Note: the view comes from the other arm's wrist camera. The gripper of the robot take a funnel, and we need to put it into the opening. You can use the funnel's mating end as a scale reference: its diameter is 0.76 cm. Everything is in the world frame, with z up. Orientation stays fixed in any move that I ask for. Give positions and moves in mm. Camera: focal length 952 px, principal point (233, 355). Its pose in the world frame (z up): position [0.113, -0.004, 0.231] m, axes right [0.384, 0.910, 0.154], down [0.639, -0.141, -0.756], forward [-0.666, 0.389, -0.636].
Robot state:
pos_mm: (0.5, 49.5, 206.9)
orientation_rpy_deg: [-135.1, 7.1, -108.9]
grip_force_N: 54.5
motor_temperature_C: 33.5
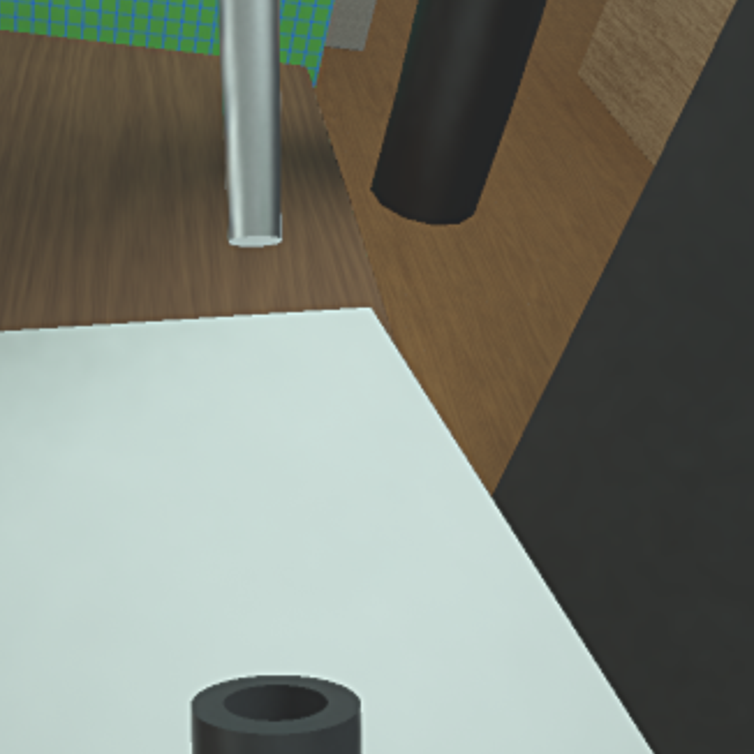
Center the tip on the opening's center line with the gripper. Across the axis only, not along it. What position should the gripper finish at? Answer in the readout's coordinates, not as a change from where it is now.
(4.4, 48.1, 210.6)
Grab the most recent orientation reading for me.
[-135.1, 7.1, -108.9]
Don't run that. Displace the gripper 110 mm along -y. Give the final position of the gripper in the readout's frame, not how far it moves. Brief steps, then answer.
Now at (0.5, 49.5, 206.9)
Move by (0.0, -110.0, 0.0)
x: 0.5 + 0.0 = 0.5
y: 49.5 - 110.0 = -60.5
z: 206.9 + 0.0 = 206.9
=> (0.5, -60.5, 206.9)
